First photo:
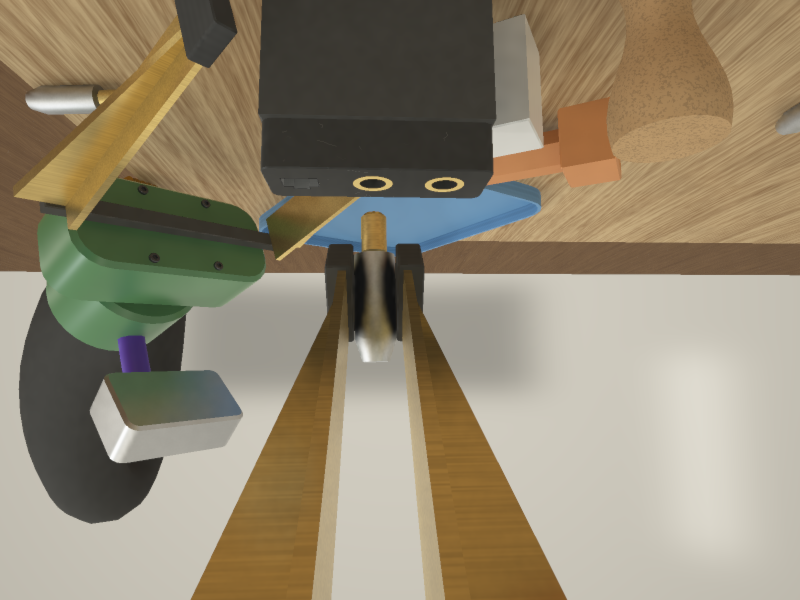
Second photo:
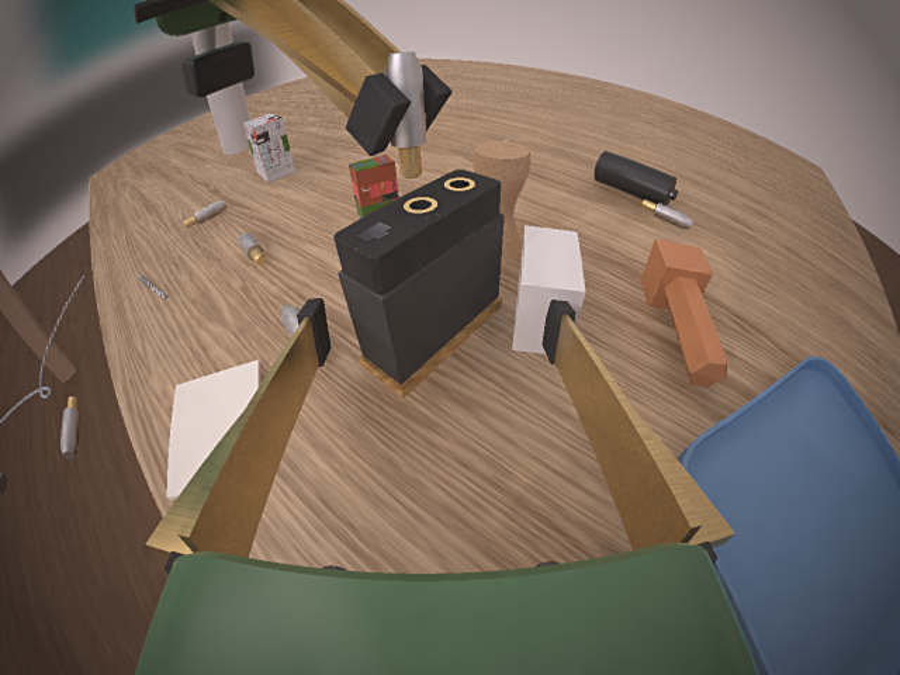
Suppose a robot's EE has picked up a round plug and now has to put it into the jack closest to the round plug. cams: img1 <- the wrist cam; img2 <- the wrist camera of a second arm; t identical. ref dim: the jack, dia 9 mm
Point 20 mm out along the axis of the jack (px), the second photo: (416, 158)
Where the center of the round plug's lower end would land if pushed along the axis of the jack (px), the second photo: (414, 202)
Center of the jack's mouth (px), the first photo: (372, 183)
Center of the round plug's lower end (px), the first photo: (373, 214)
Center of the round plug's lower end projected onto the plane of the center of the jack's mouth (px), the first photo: (373, 179)
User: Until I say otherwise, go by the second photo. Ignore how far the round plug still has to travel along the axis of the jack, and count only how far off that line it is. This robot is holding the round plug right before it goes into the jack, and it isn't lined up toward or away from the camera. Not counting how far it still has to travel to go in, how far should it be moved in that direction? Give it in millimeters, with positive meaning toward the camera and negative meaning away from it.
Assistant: +2.8 mm
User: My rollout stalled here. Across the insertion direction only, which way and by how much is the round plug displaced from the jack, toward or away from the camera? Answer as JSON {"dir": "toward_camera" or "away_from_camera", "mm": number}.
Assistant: {"dir": "away_from_camera", "mm": 2.8}
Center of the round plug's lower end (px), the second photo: (411, 175)
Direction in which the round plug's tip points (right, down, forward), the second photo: [0.02, 0.68, 0.73]
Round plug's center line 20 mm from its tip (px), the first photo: (374, 274)
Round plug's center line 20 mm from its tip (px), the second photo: (407, 126)
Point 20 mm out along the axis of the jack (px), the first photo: (372, 241)
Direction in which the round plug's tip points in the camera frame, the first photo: [-0.02, -0.99, 0.15]
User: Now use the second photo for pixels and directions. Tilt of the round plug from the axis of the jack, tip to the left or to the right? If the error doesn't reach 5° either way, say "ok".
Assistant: ok
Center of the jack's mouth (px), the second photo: (420, 204)
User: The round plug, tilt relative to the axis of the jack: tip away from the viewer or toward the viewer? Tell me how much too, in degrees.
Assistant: 1.0° toward
